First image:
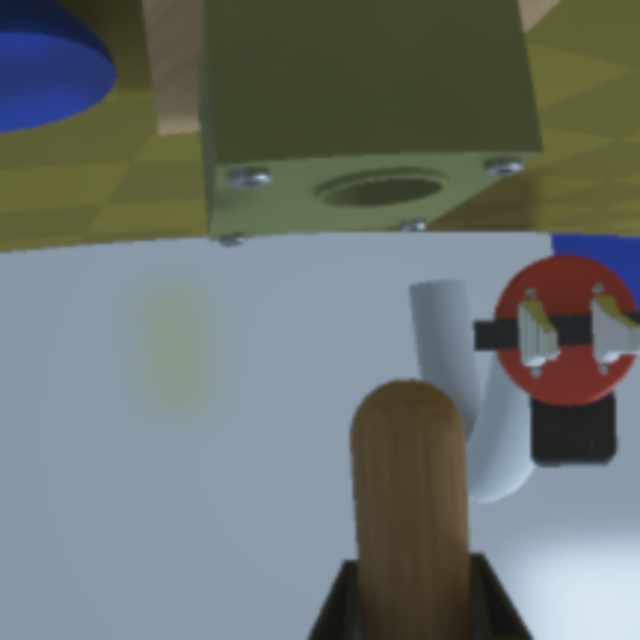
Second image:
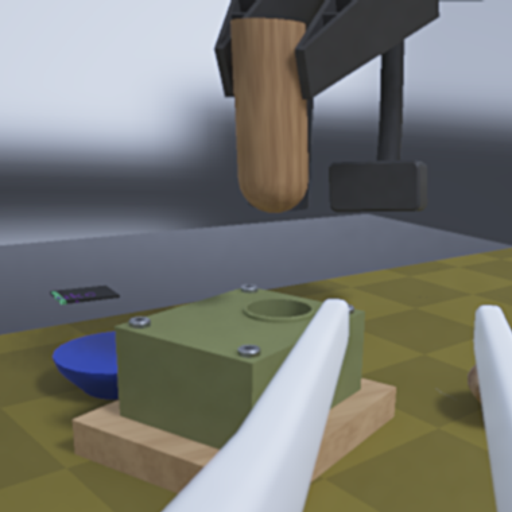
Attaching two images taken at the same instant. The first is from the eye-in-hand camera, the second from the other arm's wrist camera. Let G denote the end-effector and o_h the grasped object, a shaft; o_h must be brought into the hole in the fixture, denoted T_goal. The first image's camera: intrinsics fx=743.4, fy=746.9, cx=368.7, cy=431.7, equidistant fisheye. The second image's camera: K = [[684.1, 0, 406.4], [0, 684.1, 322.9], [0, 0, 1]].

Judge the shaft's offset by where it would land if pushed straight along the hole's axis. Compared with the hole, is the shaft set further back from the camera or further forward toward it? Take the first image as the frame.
Further back

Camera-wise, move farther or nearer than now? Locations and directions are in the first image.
Nearer

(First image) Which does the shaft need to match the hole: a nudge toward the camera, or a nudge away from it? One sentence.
It needs a nudge toward the camera.

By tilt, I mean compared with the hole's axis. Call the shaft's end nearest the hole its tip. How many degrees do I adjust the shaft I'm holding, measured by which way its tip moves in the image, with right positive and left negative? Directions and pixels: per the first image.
-3°
